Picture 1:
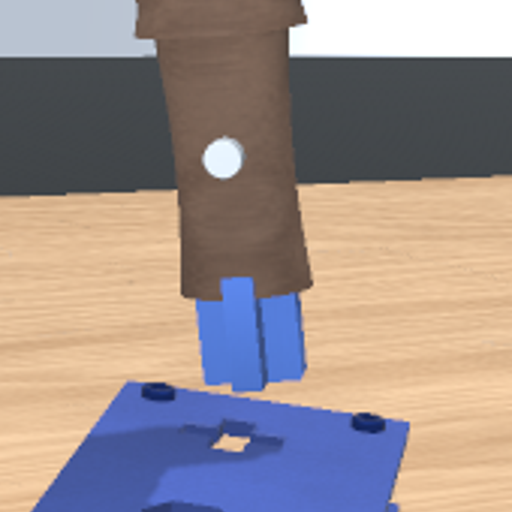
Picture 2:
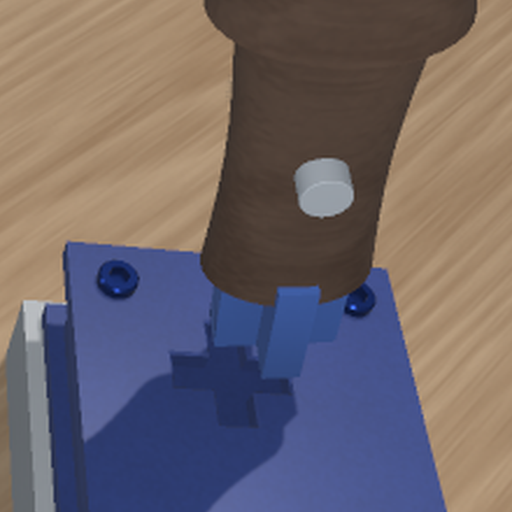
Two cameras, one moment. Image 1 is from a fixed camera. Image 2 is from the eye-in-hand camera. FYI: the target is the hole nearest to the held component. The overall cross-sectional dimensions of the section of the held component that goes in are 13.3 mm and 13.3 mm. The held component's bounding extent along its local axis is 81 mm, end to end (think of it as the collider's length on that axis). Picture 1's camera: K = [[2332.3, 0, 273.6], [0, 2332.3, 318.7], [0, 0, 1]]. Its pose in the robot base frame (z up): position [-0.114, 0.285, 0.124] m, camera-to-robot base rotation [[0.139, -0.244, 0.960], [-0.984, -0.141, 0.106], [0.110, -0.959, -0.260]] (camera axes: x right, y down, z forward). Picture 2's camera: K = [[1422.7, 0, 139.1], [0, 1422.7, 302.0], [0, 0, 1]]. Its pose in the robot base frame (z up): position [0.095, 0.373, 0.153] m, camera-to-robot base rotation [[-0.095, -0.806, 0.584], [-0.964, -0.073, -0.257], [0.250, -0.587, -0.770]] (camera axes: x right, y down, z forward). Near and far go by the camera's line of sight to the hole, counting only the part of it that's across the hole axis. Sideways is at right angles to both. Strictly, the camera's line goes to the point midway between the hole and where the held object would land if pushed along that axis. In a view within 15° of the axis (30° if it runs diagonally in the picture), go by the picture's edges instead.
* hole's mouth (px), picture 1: (232, 433)
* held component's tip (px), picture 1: (255, 379)
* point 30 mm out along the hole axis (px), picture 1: (256, 216)
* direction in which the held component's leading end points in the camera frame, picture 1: [0.09, 0.97, 0.23]
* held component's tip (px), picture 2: (271, 329)
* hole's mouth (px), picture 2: (231, 372)
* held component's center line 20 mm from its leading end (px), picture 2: (296, 211)
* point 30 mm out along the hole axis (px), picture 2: (325, 202)
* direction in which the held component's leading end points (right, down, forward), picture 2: [-0.05, 0.59, 0.80]
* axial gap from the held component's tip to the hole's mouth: 7.8 mm
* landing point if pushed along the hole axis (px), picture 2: (249, 369)
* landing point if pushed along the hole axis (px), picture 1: (249, 434)
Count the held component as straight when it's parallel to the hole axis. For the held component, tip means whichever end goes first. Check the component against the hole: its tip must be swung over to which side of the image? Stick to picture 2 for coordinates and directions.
Left
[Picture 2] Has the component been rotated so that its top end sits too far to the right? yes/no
no
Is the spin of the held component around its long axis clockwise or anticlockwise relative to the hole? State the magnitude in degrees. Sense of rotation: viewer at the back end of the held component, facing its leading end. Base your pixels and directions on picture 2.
1° clockwise
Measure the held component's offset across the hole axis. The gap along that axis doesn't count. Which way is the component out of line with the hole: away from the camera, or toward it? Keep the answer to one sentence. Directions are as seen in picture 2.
It is out of line away from the camera.
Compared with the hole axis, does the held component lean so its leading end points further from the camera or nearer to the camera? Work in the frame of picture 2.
further
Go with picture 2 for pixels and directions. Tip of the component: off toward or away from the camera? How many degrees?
Away, 6°
